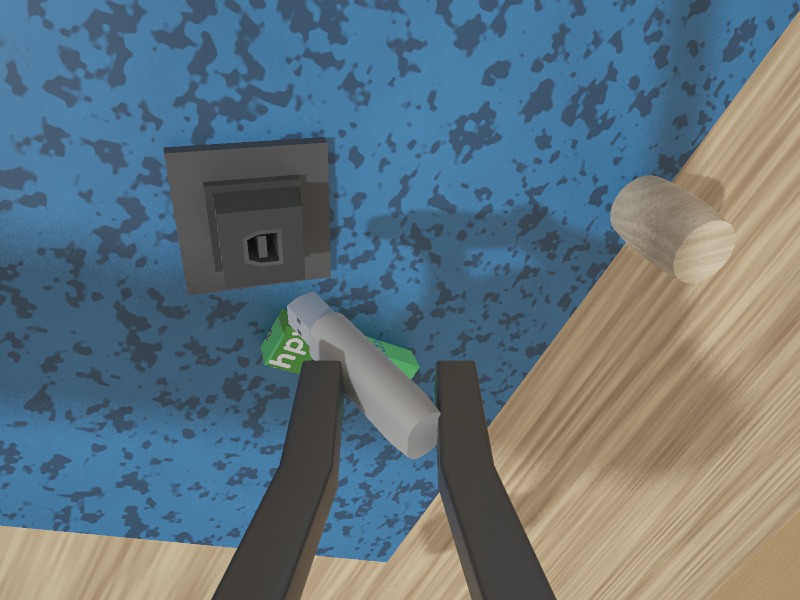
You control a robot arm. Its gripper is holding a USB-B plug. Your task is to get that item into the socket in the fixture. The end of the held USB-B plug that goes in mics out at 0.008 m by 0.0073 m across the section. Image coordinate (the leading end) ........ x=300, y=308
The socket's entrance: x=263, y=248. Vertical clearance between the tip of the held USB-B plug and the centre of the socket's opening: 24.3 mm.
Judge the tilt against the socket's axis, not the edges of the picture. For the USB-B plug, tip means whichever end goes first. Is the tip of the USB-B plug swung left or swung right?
It's swung left.

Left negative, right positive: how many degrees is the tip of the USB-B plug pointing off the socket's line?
-18.5°

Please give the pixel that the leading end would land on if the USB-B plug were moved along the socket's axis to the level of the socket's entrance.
x=284, y=260

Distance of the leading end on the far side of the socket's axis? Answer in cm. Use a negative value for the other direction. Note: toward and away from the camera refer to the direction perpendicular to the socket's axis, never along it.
0.53

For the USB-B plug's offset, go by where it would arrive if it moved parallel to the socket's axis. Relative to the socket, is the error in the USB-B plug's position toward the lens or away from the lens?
Away from the lens

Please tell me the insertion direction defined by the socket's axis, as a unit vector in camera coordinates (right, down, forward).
[-0.31, -0.54, 0.79]

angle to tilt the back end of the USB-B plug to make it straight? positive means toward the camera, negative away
+7.1°

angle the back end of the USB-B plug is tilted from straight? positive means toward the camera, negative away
-7.1°

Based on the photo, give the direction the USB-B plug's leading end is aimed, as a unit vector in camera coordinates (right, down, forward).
[-0.60, -0.51, 0.61]

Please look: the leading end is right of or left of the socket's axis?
right

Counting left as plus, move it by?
4.5 mm

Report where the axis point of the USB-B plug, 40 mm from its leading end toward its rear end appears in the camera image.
x=399, y=409

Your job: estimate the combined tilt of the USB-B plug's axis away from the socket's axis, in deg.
19.8°
